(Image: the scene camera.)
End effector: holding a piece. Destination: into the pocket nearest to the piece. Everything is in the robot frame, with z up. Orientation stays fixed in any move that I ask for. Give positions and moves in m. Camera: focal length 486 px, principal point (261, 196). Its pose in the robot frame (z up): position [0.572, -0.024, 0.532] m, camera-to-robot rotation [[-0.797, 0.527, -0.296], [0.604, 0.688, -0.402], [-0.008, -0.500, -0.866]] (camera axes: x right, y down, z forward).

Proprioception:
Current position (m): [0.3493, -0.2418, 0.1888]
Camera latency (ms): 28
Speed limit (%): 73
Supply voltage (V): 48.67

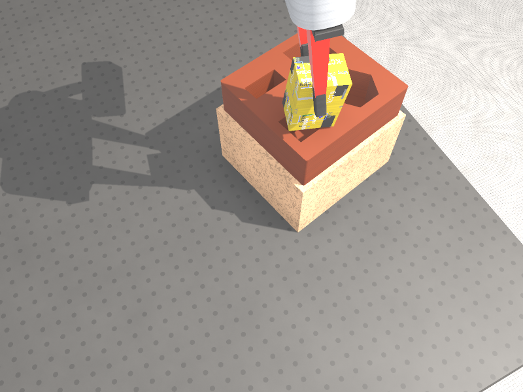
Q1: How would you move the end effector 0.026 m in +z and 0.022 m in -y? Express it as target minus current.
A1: [0.0000, -0.0220, 0.0260]
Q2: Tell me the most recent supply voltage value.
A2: 48.67 V
